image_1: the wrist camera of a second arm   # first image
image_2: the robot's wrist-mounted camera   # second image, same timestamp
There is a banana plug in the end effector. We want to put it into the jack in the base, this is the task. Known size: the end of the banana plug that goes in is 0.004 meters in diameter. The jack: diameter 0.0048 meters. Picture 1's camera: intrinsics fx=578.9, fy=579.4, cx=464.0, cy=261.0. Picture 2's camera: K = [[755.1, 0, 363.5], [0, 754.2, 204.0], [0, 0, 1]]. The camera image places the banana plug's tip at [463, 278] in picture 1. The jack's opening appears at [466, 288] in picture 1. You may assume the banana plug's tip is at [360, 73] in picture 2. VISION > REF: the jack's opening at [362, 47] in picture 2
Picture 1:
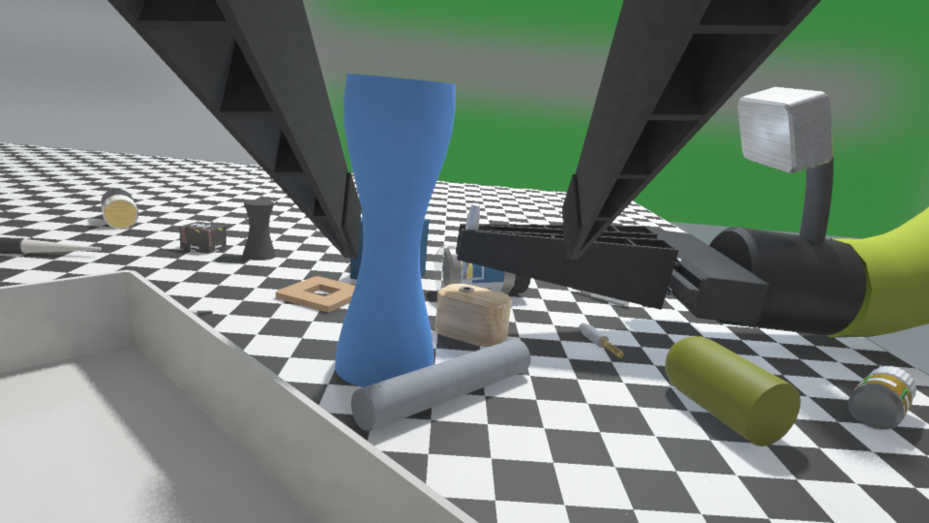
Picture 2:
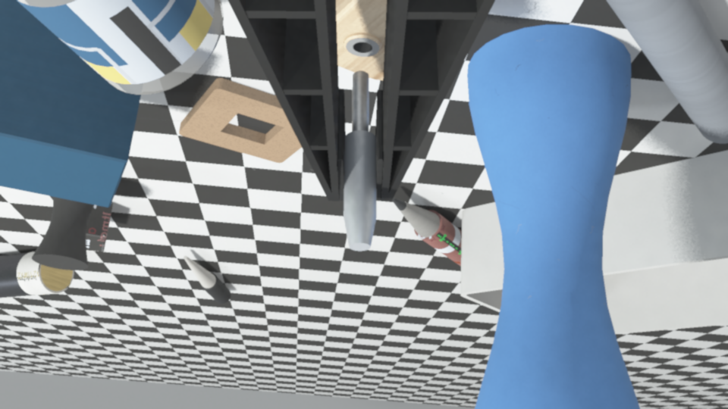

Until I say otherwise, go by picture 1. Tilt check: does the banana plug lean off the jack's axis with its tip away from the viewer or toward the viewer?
Away

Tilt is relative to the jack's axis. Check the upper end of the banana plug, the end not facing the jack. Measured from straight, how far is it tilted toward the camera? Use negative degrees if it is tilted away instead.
3°

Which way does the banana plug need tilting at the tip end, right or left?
Right

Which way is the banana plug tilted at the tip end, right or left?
Left
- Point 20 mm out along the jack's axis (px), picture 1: [469, 255]
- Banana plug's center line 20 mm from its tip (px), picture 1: [468, 246]
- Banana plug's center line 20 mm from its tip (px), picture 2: [360, 145]
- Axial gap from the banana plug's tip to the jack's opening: 6 mm
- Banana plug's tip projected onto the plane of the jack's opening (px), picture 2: [362, 53]
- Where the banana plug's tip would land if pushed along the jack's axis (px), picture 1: [462, 288]

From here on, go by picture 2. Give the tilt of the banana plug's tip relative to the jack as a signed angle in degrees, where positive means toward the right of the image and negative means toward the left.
-3°
